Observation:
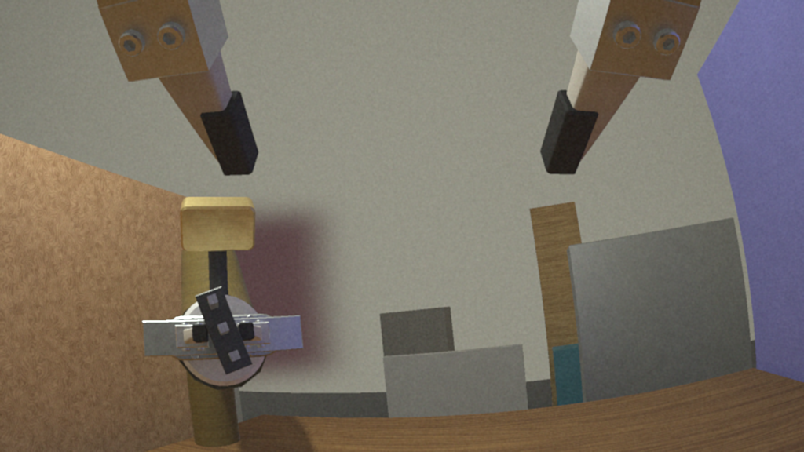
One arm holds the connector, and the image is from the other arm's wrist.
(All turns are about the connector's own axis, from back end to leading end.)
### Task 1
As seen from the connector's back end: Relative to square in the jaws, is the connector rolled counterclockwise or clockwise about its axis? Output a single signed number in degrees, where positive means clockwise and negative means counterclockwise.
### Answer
18
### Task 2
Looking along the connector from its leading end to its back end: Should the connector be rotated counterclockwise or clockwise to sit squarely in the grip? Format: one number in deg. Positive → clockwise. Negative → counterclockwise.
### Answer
18
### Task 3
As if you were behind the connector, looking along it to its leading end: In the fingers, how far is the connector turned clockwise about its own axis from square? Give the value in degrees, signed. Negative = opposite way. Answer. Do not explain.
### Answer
18
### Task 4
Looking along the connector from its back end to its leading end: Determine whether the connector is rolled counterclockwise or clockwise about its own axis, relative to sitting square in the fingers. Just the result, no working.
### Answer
clockwise
